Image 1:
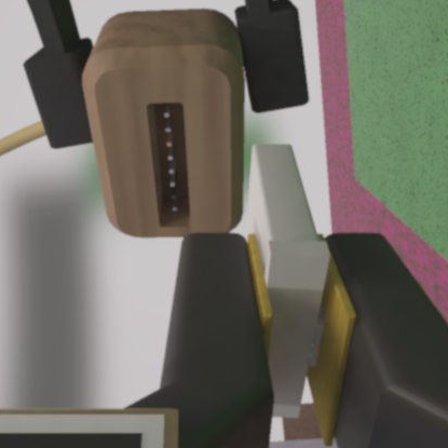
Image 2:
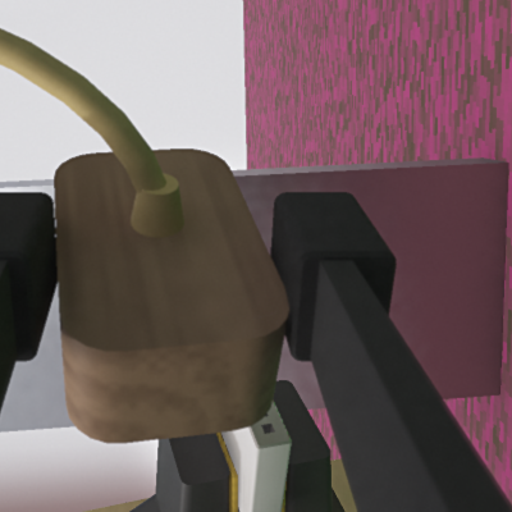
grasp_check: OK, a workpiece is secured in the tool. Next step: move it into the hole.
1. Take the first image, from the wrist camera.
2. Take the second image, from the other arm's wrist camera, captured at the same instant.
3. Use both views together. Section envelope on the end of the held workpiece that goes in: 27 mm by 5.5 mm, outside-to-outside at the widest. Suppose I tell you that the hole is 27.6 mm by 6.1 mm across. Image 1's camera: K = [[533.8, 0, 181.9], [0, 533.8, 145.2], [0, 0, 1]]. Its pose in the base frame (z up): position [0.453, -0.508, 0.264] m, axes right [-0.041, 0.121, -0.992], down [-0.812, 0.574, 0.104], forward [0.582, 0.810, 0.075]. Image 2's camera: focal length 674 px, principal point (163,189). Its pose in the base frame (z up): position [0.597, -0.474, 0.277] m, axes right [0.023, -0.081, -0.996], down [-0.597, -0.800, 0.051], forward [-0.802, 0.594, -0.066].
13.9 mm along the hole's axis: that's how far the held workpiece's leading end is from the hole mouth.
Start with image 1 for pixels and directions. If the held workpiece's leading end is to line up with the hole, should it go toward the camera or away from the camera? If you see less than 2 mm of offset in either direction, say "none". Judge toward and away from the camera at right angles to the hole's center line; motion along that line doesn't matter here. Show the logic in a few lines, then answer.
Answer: Image 1: leading end at (264,218), hole at (170,170)
Image 2: leading end at (246,377), hole at (154,318)
Let g be the gap along the axis, d the offset away from image 1's camera, and s the offset to the right in image 1
s ≈ 15.3 mm
In image 1 it looks 5.9 mm out along the axis: 0.62 g + 0.78 d - 0.1 s = 5.9
In image 2 it looks 8.9 mm out along the axis: 0.72 g - 0.69 d - 0.13 s = 8.9
Solving: g = 13.8 mm, d = -1.4 mm
Answer: none

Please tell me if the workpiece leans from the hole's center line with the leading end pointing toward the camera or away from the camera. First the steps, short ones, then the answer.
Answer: If it were straight, the workpiece would be seen about 43° from end-on
It's seen about 40° from end-on
Its rear end leans 43 - 40 = 3° toward the camera, so its leading end points away from the camera
Answer: Away

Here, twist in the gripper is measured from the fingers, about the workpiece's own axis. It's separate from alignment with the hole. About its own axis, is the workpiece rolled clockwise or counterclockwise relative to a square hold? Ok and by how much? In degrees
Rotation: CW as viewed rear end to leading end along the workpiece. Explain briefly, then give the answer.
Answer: Across its leading end, its midline runs from (246,218) to (282,218)
Square in the fingers, that would run from (246,218) to (282,218)
So it's rolled about 0°
Answer: 0 deg

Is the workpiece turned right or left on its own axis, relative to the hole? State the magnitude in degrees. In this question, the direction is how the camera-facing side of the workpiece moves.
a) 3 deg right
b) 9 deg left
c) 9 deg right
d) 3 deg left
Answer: a

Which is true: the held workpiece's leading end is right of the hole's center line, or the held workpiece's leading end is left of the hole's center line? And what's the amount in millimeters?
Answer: 15.3 mm right

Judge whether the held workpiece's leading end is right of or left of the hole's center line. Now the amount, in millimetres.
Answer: 15.3 mm right
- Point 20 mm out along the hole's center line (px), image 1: (162,254)
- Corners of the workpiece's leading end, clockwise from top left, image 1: (252,142), (292,143), (274,282), (241,281)
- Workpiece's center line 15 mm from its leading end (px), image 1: (277,293)
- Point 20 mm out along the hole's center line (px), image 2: (151,406)
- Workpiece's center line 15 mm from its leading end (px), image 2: (240,439)
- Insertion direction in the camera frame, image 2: [0.03, -0.83, -0.55]
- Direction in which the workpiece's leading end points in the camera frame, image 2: [0.00, -0.86, -0.51]
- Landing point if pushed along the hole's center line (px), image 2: (255,314)
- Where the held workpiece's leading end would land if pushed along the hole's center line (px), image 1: (257,163)
